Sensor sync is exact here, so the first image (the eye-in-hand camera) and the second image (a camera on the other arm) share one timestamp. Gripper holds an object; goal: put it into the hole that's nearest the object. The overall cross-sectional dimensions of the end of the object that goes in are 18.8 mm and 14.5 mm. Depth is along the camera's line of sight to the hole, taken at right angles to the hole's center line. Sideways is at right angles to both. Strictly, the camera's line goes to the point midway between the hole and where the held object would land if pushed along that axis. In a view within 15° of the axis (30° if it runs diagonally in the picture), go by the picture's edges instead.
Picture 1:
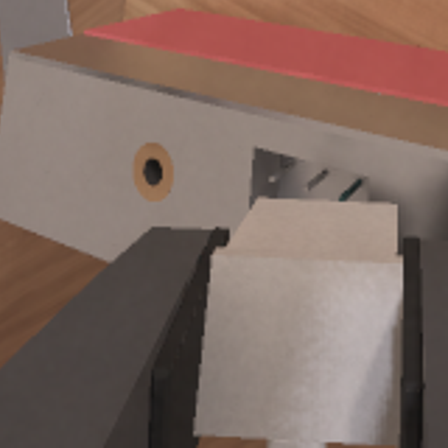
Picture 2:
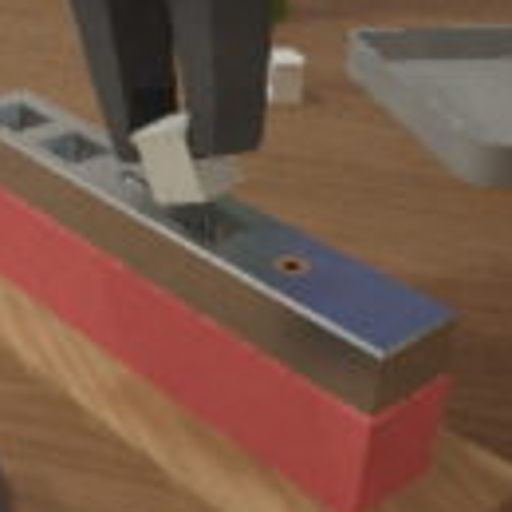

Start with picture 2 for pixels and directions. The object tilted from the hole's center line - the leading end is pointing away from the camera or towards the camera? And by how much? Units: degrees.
towards, 11°
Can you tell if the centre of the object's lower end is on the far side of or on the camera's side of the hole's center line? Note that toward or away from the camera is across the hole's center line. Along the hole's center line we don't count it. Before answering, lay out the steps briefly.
Picture 2: leading end at (199, 192), hole at (210, 221)
Picture 1: leading end at (324, 264), hole at (305, 218)
Let g be the gap along the axis, d the offset away from picture 2's camera, and s the offset to the right in picture 2
s ≈ -3.1 mm
In picture 2 it looks 7.1 mm out along the axis: 0.89 g + 0.45 d = 7.1
In picture 1 it looks 5.7 mm across the axis (down is positive): 1.0 d + 0.01 s = 5.7
Solving: g = 5.1 mm, d = 5.7 mm
Answer: far side
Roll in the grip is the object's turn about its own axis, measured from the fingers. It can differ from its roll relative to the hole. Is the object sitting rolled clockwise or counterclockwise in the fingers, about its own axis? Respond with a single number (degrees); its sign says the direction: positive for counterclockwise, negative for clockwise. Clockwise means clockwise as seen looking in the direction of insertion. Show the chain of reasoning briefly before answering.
Across its leading end, its midline runs from (180, 204) to (218, 182)
Square in the fingers, that would run from (180, 204) to (218, 182)
So it's rolled about 0°
Answer: 0
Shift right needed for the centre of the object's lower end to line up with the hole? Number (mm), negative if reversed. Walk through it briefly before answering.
Leading end at (199, 192), hole at (210, 221)
Gap along the axis ≈ 5.0 mm
Pushed straight in, it lands at (198, 210)
Its miss has a component of 12.0 px left
Scale that way ≈ 3.88 px/mm
Offset = 12.0 / 3.88 = 3.1 mm
Answer: 3.1
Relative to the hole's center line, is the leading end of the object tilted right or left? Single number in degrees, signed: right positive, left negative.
22
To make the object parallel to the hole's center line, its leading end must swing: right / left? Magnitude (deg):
left, 22°
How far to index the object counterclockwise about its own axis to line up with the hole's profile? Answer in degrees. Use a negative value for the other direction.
-2
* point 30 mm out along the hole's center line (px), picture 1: (146, 357)
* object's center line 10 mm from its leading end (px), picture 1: (314, 301)
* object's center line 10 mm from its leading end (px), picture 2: (187, 156)
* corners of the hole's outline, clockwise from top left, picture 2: (162, 215), (205, 199), (257, 227), (214, 244)
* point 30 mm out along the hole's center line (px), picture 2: (217, 111)
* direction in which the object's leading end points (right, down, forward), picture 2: [0.33, 0.92, 0.21]
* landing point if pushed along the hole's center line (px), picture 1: (342, 244)
